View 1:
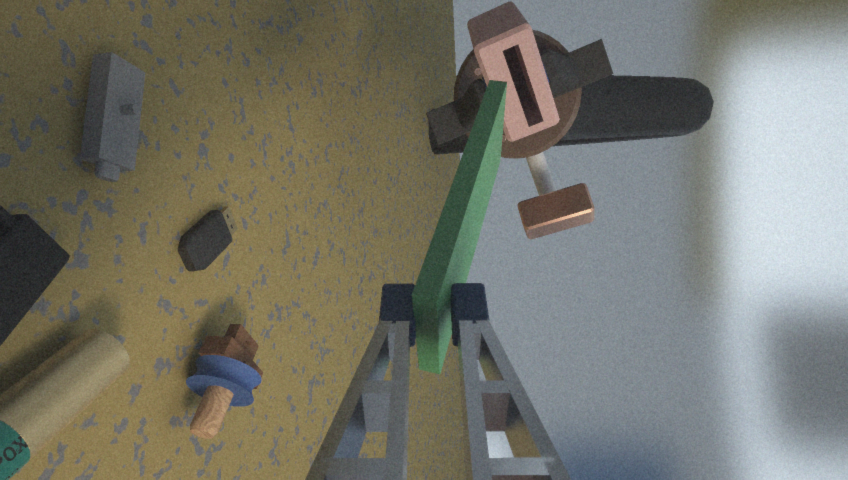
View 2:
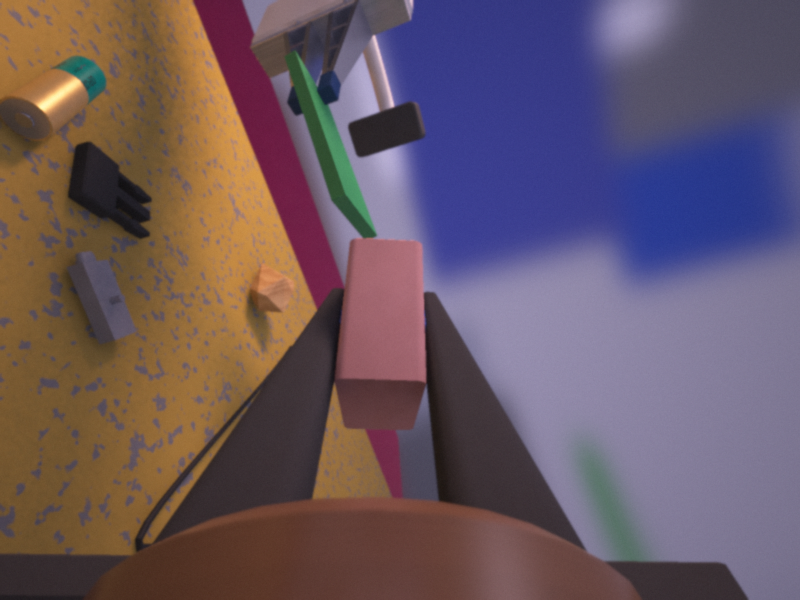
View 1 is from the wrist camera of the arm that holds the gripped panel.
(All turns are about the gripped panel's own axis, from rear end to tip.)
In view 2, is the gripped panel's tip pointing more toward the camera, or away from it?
Toward
